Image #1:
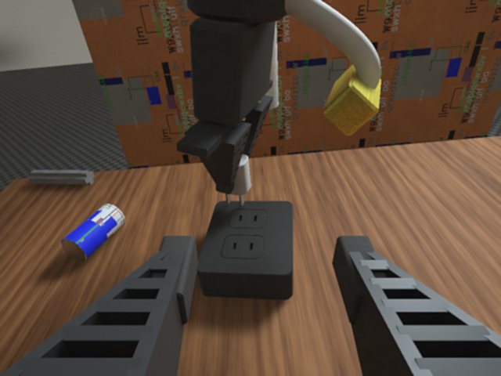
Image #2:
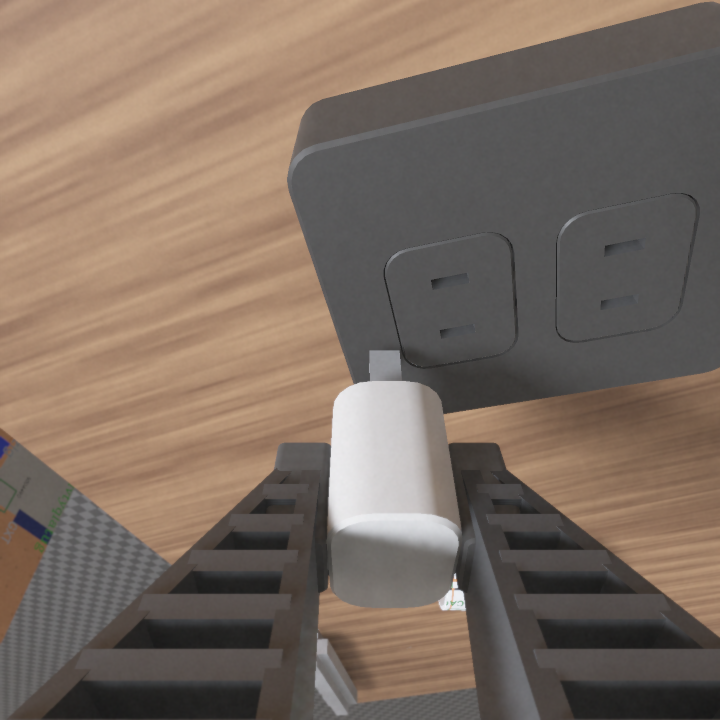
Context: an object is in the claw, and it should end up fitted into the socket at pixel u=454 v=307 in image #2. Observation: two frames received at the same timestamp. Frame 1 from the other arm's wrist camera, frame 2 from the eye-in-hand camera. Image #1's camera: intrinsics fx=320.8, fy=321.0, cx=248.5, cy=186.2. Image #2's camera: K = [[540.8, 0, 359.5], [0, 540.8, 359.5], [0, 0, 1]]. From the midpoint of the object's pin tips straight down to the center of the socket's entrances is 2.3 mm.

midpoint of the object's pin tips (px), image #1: [235, 203]
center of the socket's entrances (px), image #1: [247, 218]
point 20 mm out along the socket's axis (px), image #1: [245, 199]
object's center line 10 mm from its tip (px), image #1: [234, 194]
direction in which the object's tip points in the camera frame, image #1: [0.08, 0.82, 0.56]
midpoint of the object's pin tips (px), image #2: [383, 374]
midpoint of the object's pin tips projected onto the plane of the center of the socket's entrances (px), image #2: [383, 367]
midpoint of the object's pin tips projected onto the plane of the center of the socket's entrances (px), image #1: [235, 205]
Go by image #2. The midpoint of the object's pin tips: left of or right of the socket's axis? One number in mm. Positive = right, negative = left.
-16
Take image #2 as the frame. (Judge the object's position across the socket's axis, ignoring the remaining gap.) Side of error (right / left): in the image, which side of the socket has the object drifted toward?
Left
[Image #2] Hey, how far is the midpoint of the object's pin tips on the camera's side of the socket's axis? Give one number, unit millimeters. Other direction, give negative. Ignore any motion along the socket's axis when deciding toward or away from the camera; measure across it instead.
-14
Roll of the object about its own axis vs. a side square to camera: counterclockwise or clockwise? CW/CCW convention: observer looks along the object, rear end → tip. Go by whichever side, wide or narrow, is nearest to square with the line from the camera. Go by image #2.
clockwise
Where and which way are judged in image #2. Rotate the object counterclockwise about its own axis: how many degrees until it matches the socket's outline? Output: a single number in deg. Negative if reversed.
13
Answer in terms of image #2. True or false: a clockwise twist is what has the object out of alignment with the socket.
True
